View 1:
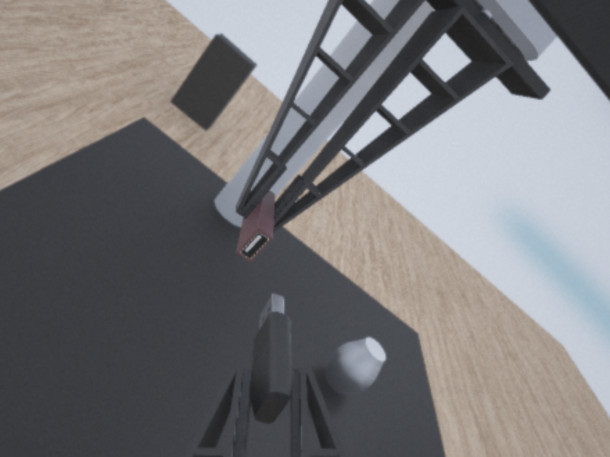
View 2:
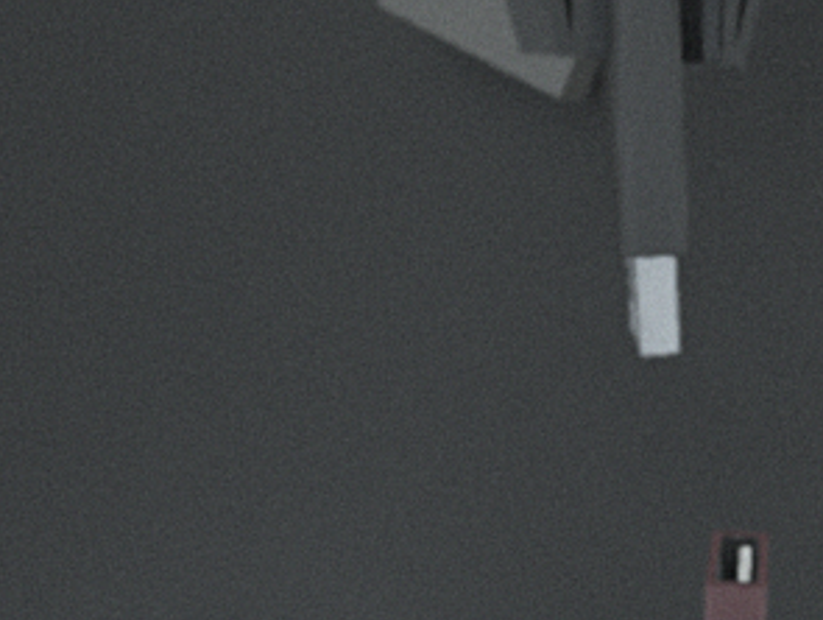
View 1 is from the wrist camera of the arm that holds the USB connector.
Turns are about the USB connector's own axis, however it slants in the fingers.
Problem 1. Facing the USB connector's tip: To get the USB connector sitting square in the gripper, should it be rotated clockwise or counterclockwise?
Clockwise

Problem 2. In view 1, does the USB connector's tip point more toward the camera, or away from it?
Away

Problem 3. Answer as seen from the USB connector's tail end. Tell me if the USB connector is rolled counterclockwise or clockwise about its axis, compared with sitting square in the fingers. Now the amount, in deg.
24 deg clockwise
